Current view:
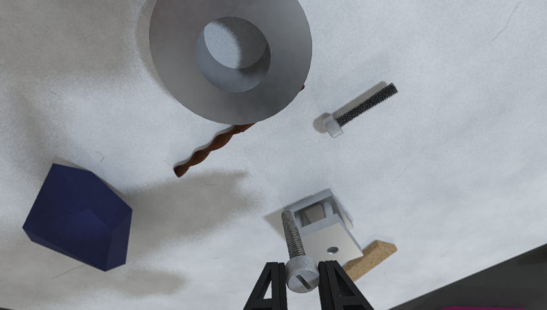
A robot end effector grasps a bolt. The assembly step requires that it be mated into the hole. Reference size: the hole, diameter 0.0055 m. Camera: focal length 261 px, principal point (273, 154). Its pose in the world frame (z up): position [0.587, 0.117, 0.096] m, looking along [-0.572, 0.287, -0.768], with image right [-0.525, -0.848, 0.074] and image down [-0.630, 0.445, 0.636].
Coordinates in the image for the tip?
(287, 214)
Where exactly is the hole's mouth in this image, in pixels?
(332, 250)
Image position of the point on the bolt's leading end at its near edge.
(285, 209)
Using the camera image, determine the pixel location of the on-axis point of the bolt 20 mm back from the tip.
(296, 253)
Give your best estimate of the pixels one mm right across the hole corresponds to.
1.9
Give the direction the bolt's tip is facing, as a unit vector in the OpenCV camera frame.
[-0.10, -0.39, 0.91]
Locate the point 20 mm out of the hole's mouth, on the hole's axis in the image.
(341, 288)
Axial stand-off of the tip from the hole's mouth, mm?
14 mm
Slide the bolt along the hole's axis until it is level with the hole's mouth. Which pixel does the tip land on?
(284, 188)
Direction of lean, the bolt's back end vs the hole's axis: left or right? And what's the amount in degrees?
right, 7°
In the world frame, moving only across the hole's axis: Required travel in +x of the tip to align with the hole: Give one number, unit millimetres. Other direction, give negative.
-51
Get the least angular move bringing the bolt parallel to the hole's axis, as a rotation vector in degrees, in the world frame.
[-10, -8, 1]
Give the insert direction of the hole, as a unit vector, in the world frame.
[-0.09, 0.00, -1.00]
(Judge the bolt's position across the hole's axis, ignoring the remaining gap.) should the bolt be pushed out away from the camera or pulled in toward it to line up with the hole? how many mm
pushed out away from the camera, 48 mm
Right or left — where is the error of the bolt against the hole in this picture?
Left
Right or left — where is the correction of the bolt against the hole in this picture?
Right
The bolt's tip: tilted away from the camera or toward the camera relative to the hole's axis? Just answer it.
away
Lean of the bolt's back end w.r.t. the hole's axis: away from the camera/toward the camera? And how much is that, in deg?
toward, 11°
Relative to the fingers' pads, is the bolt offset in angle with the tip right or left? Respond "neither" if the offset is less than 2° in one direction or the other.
left
